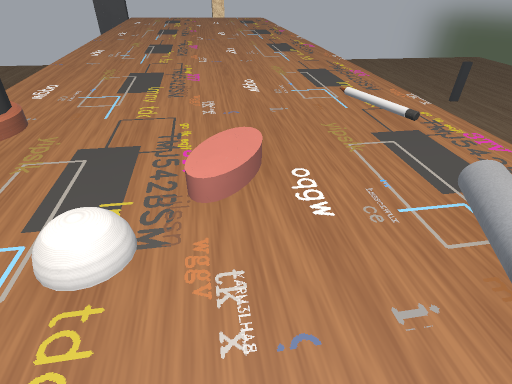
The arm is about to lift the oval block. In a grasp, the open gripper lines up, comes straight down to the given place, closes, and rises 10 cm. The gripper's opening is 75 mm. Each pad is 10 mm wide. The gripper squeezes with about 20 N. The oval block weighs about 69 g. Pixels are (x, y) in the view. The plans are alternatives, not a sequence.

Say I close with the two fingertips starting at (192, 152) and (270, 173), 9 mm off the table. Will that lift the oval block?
Yes

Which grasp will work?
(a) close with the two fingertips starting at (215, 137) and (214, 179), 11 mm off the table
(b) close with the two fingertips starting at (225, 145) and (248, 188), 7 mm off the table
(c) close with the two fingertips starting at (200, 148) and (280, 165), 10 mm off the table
(c)

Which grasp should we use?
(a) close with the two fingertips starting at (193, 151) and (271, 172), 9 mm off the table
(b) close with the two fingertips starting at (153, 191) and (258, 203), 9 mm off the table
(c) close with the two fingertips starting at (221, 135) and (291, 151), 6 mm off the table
(a)
